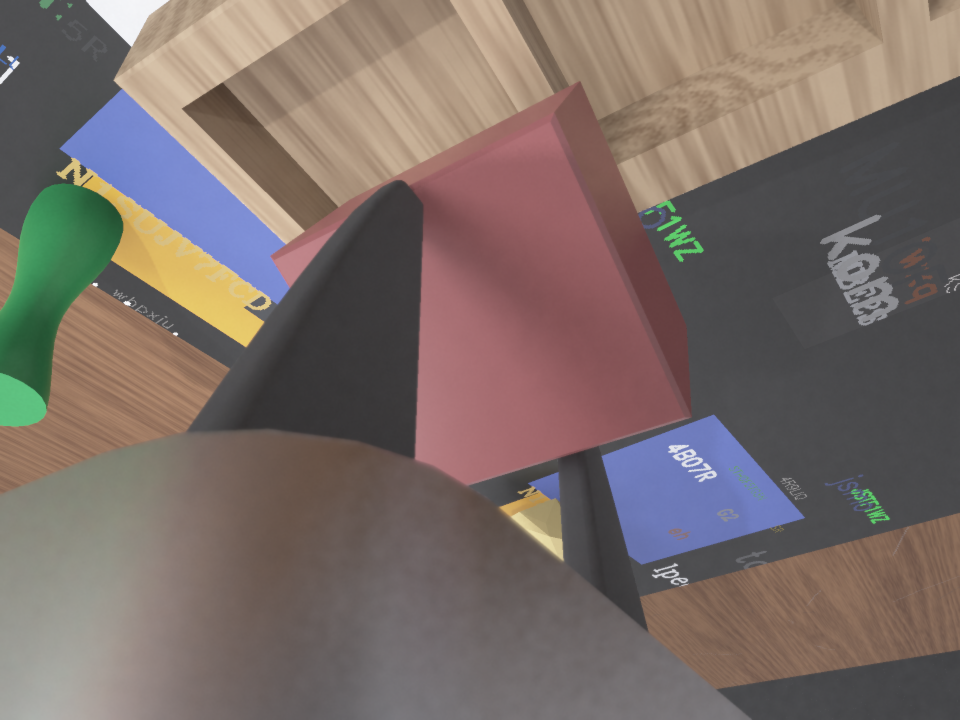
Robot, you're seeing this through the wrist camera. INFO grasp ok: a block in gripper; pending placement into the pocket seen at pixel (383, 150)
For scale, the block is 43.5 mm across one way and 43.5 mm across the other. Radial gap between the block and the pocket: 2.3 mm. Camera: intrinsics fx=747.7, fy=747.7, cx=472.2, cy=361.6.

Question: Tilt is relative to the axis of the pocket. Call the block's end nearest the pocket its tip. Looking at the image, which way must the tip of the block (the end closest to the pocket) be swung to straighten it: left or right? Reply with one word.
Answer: left
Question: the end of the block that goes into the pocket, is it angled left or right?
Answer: right
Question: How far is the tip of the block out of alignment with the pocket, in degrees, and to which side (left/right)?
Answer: 14 degrees, right
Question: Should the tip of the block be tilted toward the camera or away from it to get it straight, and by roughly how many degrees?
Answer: Toward the camera, 23°
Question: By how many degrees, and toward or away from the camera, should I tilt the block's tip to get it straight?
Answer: 23 degrees, toward the camera.
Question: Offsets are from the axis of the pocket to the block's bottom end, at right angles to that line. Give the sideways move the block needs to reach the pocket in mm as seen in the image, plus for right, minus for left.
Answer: -23.6 mm
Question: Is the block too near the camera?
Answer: No
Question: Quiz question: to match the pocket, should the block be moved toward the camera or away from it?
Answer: Toward it
